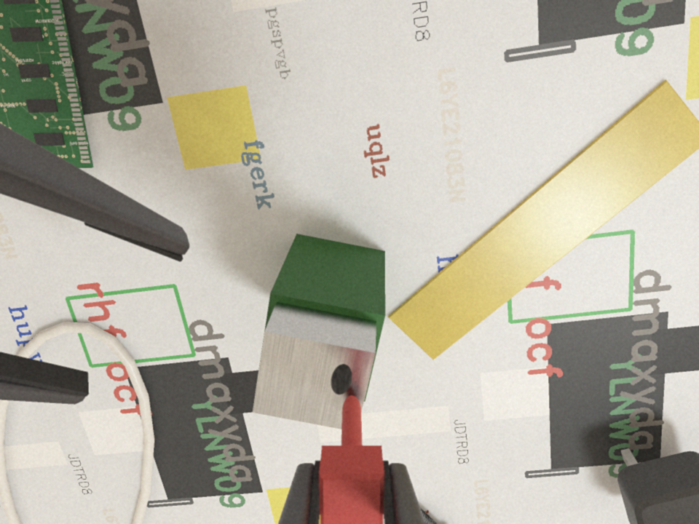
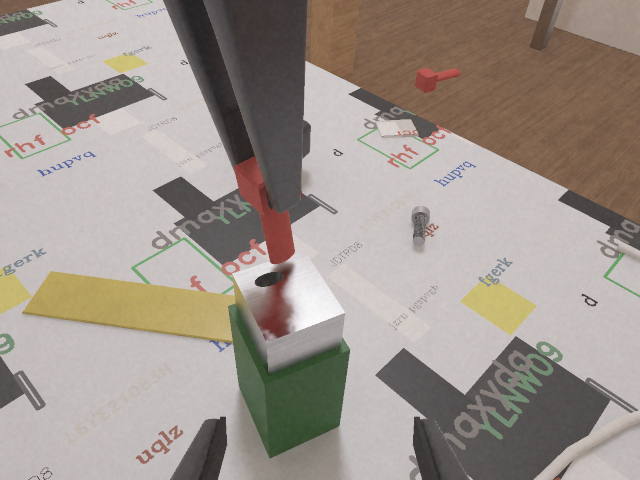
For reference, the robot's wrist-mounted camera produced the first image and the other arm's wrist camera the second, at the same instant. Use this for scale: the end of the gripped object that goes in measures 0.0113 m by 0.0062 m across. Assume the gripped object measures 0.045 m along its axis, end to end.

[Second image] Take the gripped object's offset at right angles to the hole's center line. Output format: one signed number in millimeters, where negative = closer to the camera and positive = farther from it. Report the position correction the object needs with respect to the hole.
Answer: -7.7
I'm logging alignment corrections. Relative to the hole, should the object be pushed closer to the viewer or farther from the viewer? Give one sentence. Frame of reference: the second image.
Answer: It should be pushed closer to the viewer.
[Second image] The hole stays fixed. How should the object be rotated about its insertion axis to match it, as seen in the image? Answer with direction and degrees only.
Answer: clockwise 10.8 degrees
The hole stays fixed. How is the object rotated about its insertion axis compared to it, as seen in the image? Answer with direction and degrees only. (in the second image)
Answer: counterclockwise 10.8 degrees
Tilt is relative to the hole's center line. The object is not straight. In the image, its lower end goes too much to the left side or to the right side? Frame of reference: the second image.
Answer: right
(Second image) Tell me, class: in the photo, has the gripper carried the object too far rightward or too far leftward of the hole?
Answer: It has carried it too far rightward.
